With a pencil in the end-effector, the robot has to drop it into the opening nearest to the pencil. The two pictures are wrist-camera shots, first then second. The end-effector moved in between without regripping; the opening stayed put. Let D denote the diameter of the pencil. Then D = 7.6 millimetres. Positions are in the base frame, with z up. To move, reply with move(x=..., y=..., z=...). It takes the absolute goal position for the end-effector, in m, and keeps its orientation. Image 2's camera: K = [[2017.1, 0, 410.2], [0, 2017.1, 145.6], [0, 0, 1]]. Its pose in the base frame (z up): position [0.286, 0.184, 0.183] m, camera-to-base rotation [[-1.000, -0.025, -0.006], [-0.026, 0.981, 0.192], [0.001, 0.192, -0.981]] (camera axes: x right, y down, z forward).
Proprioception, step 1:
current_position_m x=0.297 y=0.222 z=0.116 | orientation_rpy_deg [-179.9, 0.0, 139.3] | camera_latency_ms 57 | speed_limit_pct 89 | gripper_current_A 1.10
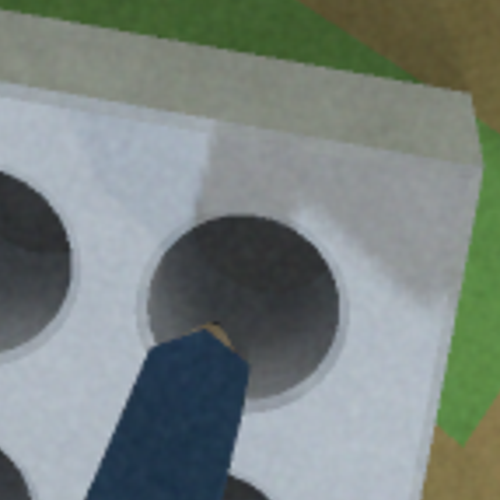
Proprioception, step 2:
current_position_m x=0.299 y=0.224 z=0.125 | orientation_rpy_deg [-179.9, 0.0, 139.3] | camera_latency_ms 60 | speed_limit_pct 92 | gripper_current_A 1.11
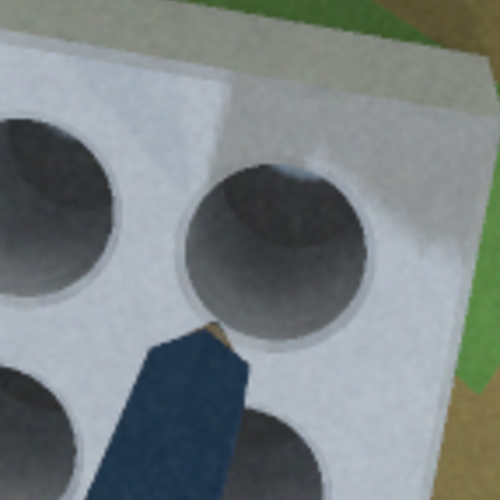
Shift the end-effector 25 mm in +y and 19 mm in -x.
move(x=0.280, y=0.249, z=0.125)
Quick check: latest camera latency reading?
60 ms
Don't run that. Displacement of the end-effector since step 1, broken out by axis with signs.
x=0.002 y=0.002 z=0.009
